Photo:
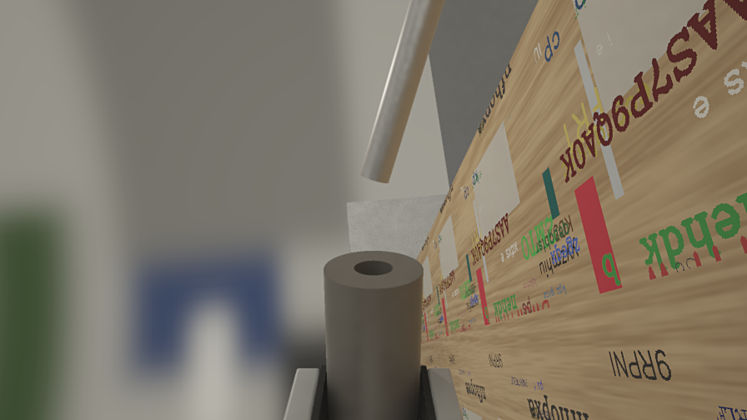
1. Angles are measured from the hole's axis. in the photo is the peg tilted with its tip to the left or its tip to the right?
left
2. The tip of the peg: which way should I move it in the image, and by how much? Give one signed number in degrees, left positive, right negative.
-16°
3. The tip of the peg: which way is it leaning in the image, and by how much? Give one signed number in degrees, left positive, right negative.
16°
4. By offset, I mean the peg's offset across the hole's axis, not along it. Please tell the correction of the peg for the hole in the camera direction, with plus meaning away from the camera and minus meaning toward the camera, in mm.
+2 mm
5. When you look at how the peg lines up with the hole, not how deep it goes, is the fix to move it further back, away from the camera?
Yes
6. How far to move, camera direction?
2 mm away from the camera.
